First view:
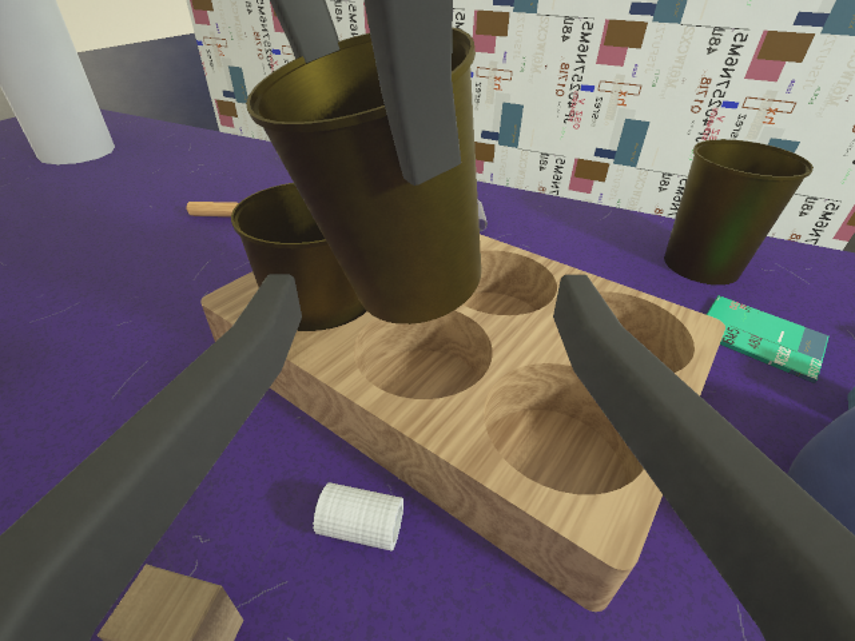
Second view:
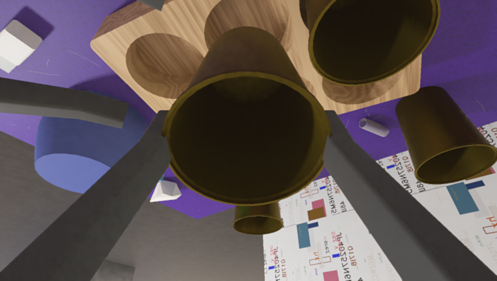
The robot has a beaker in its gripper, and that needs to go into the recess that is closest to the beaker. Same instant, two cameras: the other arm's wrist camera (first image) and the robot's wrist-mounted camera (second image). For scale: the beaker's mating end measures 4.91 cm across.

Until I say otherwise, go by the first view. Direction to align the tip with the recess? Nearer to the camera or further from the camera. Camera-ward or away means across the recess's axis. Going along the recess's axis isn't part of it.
further

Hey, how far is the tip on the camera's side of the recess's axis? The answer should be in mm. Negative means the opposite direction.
3.3

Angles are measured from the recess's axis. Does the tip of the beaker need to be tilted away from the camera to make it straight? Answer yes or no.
no

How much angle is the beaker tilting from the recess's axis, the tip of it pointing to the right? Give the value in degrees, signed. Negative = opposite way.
12.6

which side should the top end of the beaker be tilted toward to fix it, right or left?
right
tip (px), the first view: [418, 277]
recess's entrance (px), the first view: [423, 346]
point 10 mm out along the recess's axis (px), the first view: [423, 329]
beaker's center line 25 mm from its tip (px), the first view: [403, 225]
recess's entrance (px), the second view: [249, 37]
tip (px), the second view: [246, 68]
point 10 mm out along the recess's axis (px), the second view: [249, 45]
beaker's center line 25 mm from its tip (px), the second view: [246, 87]
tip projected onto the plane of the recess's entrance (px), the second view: [246, 32]
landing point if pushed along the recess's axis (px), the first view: [418, 351]

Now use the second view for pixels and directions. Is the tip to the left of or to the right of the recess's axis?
left
